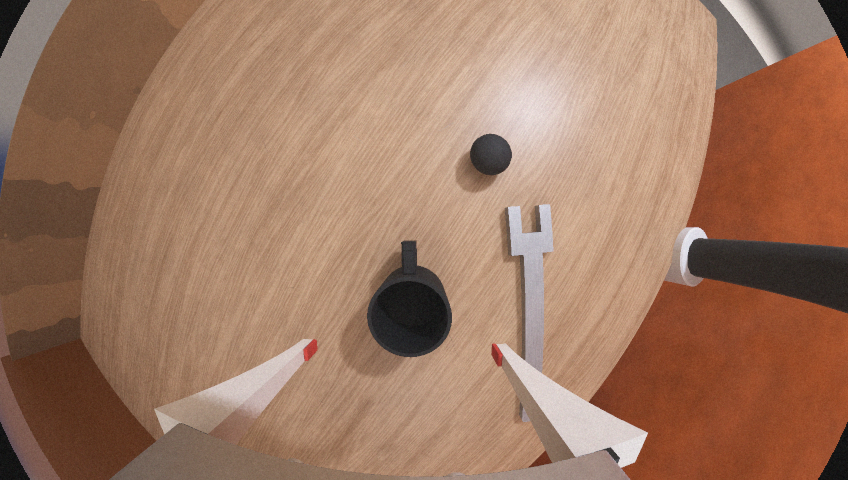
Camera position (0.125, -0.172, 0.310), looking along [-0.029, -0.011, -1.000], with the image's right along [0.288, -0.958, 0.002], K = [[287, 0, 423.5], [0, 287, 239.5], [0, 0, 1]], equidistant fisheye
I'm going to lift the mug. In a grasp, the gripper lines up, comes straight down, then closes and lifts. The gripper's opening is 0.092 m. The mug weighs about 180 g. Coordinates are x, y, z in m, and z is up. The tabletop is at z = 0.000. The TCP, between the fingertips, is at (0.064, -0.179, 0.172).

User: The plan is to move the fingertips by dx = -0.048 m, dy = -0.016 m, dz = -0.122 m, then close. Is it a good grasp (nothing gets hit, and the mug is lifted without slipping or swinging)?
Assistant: No.

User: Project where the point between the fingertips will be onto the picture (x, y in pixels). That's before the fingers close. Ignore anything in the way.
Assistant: (413, 347)

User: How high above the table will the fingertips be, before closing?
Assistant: 0.050 m

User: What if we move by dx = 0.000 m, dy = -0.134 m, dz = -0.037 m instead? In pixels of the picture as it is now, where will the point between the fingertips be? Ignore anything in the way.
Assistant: (581, 365)

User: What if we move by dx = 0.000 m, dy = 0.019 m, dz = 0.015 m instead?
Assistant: (361, 351)

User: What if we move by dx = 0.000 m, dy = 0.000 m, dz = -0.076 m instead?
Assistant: (409, 310)

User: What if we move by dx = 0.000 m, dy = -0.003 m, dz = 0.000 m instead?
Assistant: (409, 351)
